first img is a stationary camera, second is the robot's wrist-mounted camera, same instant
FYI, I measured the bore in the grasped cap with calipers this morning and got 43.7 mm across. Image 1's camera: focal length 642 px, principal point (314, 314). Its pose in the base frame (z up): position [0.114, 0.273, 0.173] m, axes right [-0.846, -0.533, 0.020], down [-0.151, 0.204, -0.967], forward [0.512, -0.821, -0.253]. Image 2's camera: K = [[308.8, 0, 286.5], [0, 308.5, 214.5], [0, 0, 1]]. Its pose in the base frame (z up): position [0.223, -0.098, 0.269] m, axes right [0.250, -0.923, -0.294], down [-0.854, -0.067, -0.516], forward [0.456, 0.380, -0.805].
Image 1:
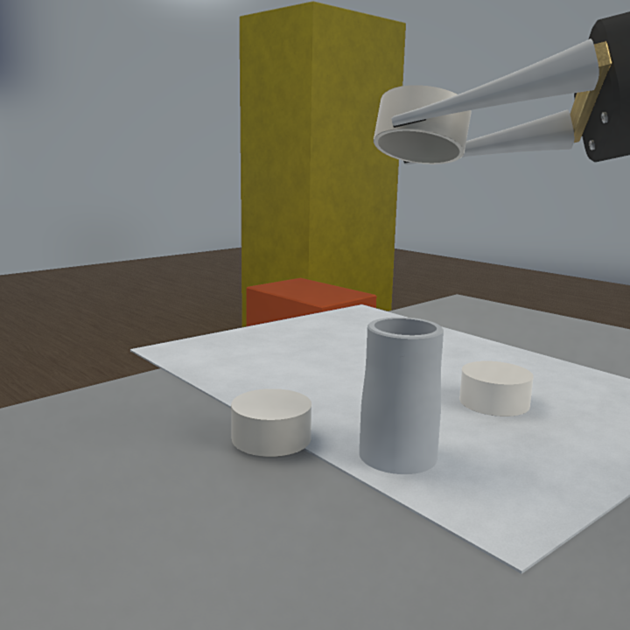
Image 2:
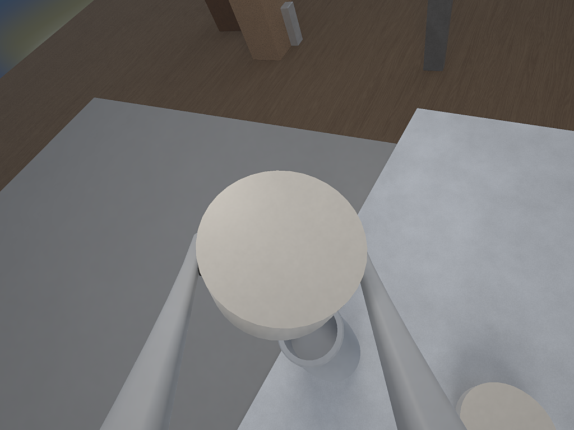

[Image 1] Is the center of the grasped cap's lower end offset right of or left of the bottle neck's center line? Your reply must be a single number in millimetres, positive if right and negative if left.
1
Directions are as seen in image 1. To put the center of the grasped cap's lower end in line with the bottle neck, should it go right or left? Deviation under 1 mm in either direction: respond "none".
left
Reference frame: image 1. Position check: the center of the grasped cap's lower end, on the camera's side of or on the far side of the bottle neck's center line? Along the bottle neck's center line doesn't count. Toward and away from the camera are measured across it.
far side
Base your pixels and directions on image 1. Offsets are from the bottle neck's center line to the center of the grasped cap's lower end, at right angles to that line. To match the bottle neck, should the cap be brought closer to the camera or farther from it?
Closer
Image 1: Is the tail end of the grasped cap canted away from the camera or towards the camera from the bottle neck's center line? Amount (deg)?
away, 20.7 deg
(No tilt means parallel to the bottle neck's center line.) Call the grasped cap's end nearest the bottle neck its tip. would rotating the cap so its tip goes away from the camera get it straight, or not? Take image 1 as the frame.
yes
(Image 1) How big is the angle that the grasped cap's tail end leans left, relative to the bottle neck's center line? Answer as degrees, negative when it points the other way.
-6.5
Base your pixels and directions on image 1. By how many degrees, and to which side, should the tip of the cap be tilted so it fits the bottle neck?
6.5° to the right
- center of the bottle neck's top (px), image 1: (405, 326)
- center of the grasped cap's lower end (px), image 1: (418, 147)
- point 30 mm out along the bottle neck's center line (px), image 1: (408, 273)
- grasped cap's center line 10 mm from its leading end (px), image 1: (421, 129)
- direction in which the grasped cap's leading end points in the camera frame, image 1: [-0.18, 0.98, -0.09]
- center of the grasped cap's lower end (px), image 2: (278, 266)
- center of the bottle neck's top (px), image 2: (309, 329)
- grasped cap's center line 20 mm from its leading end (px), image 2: (282, 243)
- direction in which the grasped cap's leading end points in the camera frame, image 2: [-0.08, 0.49, 0.87]
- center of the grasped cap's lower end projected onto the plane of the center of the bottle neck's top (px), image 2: (329, 327)
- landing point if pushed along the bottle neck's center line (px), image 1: (408, 321)
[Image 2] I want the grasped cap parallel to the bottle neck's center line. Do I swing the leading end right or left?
right
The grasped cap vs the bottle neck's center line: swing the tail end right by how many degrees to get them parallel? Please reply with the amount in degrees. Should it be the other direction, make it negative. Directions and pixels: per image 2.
-21.4
